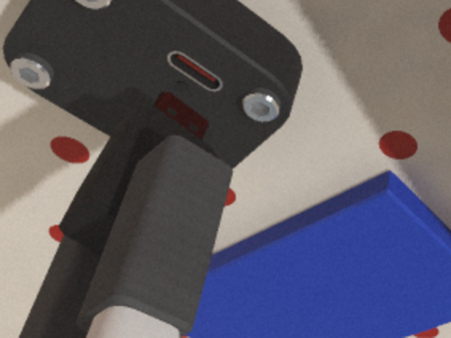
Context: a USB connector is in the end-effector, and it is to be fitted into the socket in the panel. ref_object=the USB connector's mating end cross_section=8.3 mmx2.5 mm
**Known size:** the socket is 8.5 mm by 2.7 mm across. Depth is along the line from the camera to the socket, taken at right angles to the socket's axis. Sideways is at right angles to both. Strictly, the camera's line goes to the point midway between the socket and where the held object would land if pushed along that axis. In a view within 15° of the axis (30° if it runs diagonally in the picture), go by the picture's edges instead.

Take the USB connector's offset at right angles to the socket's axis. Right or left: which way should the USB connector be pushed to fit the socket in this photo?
It should be pushed to the left.
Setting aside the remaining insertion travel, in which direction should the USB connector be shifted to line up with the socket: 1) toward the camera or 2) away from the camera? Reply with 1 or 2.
2
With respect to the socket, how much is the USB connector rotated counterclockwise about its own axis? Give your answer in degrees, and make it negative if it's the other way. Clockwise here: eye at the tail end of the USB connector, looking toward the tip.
-3
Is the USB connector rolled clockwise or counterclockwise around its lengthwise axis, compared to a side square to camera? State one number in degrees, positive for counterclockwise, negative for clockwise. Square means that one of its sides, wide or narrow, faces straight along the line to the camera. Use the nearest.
-15
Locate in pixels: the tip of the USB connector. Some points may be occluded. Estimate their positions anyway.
(184, 109)
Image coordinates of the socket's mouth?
(195, 71)
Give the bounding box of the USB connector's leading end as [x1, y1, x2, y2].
[159, 90, 209, 127]
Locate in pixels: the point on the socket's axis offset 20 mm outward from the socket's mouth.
(154, 159)
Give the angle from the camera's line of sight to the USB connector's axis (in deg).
44
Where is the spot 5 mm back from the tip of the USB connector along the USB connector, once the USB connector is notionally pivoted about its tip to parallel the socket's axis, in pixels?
(174, 132)
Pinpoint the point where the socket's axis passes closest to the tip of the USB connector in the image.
(177, 110)
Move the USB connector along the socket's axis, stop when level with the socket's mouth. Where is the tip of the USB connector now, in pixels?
(202, 71)
